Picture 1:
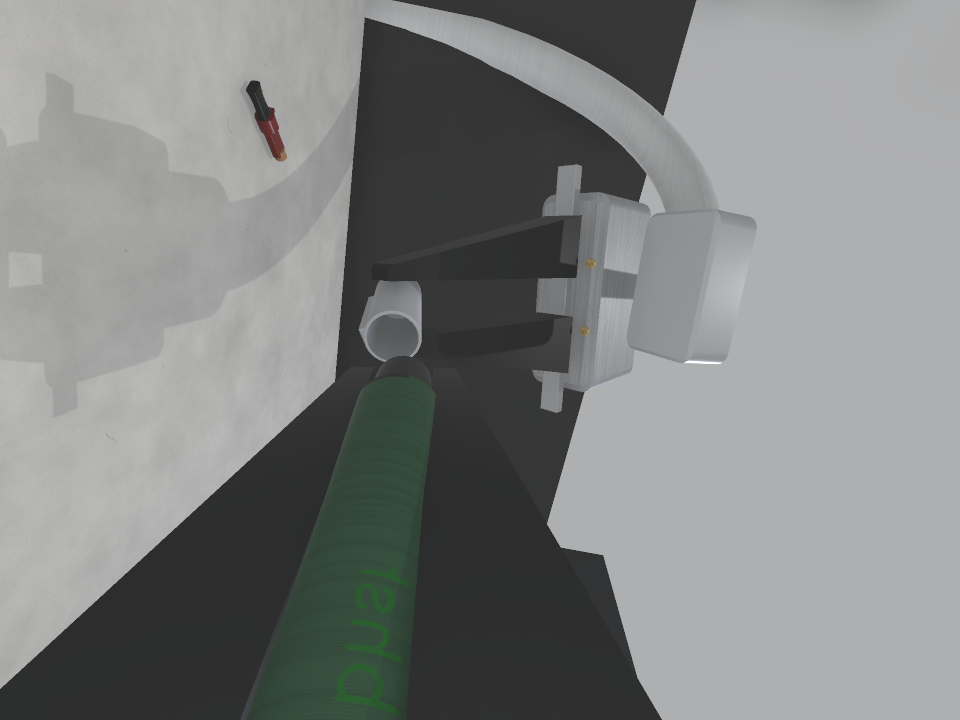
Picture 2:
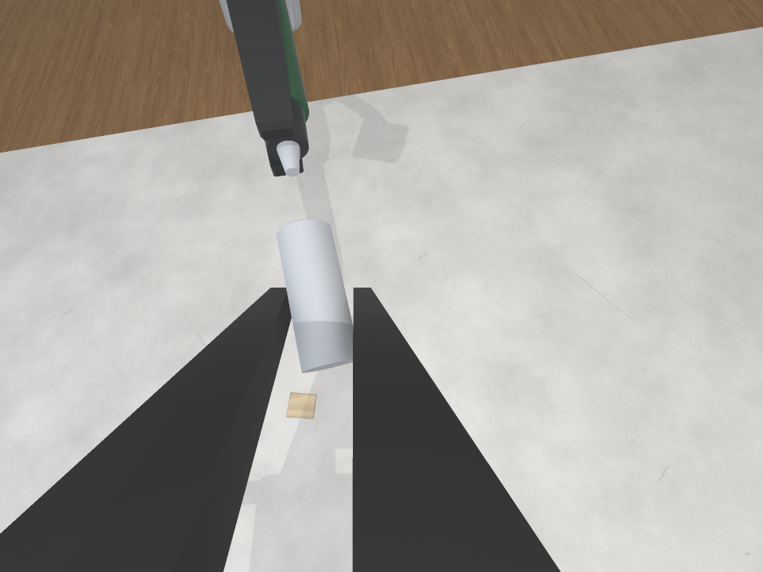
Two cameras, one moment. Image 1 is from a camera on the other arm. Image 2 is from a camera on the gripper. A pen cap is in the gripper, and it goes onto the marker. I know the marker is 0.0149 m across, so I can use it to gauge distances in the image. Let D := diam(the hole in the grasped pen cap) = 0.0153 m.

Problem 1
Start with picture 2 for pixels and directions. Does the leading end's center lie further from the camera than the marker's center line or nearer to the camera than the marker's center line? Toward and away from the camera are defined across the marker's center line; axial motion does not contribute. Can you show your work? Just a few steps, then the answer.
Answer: Picture 2: leading end at [304, 231], marker at [292, 172]
Picture 1: leading end at [392, 338], marker at [407, 364]
Let g be the gap along the axis, d the offset away from picture 2's camera, and s the offset to the right in picture 2
s ≈ 0.2 mm
In picture 2 it looks 18.0 mm out along the axis: 0.8 g + 0.6 d = 18.0
In picture 1 it looks -5.7 mm across the axis (right is positive): -0.97 d - 0.22 s = -5.7
Solving: g = 18.1 mm, d = 5.8 mm
Answer: Further

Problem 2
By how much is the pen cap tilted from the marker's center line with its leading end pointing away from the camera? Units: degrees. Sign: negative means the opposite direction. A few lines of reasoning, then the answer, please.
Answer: If it were straight, the pen cap would be seen about 62° from end-on
It's seen about 65° from end-on
Its rear end leans 65 - 62 = 3° further from the camera, so its leading end points nearer to the camera
Answer: -3
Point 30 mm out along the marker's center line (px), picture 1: [414, 324]
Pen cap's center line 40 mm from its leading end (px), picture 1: [398, 296]
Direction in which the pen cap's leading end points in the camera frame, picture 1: [0.12, 0.44, -0.89]
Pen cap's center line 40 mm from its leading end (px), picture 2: [329, 355]
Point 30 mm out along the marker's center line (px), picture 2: [308, 257]
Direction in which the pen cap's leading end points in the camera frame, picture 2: [-0.23, -0.94, 0.23]
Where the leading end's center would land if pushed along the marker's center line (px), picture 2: [295, 183]
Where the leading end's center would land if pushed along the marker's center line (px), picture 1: [385, 363]
